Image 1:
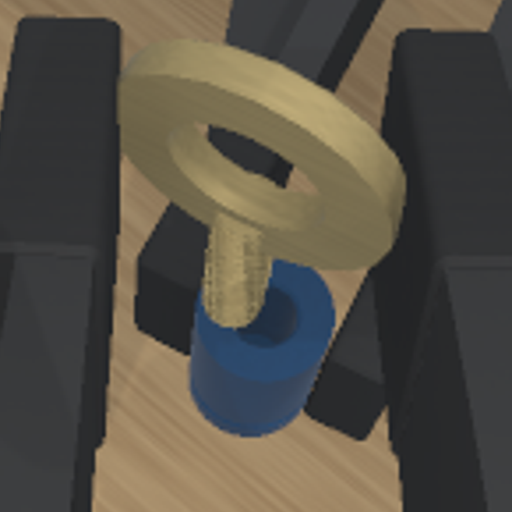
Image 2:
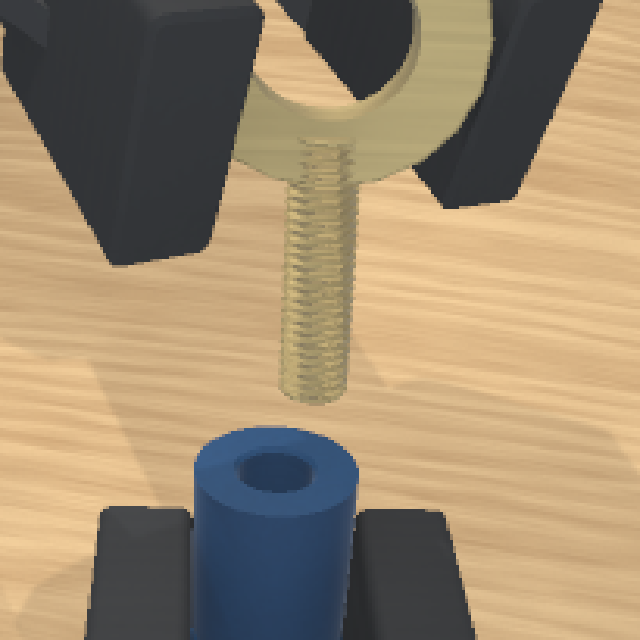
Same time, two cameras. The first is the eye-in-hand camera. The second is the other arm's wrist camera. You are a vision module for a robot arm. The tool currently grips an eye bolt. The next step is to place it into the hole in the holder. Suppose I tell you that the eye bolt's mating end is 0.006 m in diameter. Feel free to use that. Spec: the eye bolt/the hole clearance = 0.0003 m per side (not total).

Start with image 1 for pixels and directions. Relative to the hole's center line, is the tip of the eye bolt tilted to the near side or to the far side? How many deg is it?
0 degrees
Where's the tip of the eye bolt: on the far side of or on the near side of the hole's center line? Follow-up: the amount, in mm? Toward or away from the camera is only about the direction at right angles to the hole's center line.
1.7 mm to the near side
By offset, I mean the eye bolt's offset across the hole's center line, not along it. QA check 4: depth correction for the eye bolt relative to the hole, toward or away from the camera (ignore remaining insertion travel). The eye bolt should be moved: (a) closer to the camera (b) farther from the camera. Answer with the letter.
b
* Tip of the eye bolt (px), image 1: x=232, y=299
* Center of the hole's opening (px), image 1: x=265, y=314
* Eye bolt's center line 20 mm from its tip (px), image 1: x=246, y=217
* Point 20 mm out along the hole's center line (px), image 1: x=284, y=238
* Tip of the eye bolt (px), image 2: x=312, y=388
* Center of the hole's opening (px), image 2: x=276, y=468
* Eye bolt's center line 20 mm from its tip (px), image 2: x=324, y=165
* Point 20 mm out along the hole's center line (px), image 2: x=285, y=254
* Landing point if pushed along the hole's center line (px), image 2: x=308, y=453
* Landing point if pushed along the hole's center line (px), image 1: x=228, y=322
